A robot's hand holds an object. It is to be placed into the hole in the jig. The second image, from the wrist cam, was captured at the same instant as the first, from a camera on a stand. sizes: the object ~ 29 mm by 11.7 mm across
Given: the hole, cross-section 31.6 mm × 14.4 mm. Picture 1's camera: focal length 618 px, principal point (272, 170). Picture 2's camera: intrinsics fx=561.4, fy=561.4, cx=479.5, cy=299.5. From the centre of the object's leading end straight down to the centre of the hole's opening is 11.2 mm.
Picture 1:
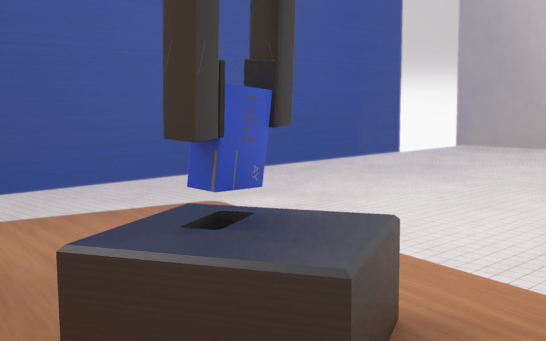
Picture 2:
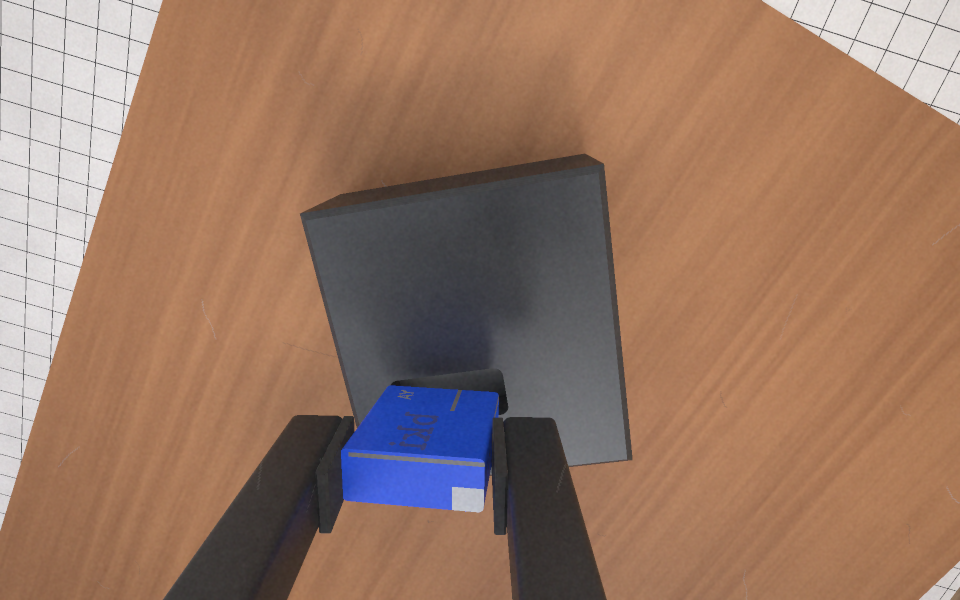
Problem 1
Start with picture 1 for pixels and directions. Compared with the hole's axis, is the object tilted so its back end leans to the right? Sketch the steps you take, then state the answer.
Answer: Leading end at (226, 186)
30 mm back along its center line: (235, 96)
If it were straight, that would be at (224, 95)
The difference has a component of 10.1 px to the right
At about 3.06 px/mm, that's 10.1 / 3.06 = 3.3 mm
Its back end leans asin(3.3 / 30) = 6° that way, so its leading end points to the left
Final answer: Yes
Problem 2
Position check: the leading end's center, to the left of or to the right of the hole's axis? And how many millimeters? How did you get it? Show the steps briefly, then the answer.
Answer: Leading end at (226, 186), hole at (219, 219)
Gap along the axis ≈ 11.2 mm
Pushed straight in, it lands at (226, 219)
Its miss has a component of 7.2 px to the right
Scale that way ≈ 3.0 px/mm
Offset = 7.2 / 3.0 = 2.4 mm
Final answer: 2.4 mm right
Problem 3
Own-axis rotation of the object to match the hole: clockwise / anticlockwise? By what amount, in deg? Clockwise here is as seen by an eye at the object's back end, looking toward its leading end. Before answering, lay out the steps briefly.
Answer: Across its leading end, its midline runs from (212, 184) to (240, 189)
Matched to the hole, that would run from (210, 184) to (242, 189)
So it's rolled about 10° clockwise
Final answer: 10° anticlockwise
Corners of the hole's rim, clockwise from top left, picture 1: (177, 227), (219, 210), (256, 212), (219, 230)
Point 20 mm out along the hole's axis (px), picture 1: (218, 160)
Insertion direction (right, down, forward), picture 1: [0.01, 0.99, 0.11]
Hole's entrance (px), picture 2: (448, 397)
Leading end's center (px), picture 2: (442, 410)
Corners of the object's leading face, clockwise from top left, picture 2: (386, 385), (499, 392), (497, 435), (387, 427)
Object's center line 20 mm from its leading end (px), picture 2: (425, 447)
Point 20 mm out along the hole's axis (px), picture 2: (440, 437)
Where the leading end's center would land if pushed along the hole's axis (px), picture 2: (446, 389)
